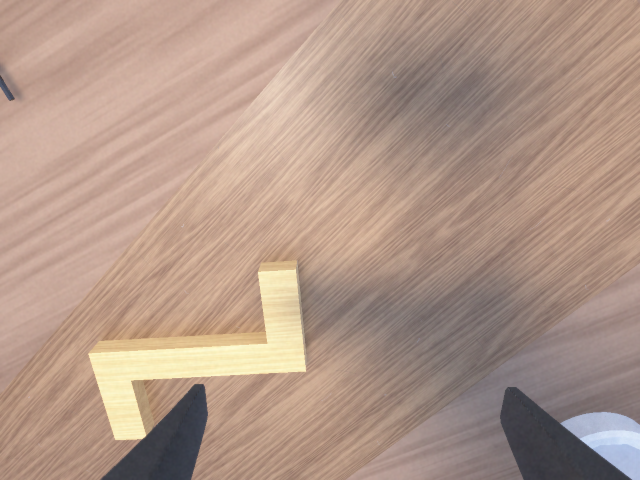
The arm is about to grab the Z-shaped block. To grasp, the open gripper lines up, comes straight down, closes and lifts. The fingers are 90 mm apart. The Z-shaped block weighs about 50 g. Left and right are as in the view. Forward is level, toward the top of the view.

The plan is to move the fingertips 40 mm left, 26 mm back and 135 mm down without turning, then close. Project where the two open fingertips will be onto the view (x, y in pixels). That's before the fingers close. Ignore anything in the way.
(204, 281) and (346, 282)

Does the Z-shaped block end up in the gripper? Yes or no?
Yes

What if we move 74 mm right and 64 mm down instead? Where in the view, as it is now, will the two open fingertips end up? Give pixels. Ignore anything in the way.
(409, 299) and (611, 301)

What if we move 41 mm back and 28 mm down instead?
(234, 431) and (458, 433)

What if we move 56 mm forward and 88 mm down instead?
(245, 164) and (443, 165)

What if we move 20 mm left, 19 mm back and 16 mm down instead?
(166, 411) and (420, 414)

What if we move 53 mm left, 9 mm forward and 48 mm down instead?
(106, 298) and (327, 300)

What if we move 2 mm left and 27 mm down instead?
(220, 346) and (467, 348)
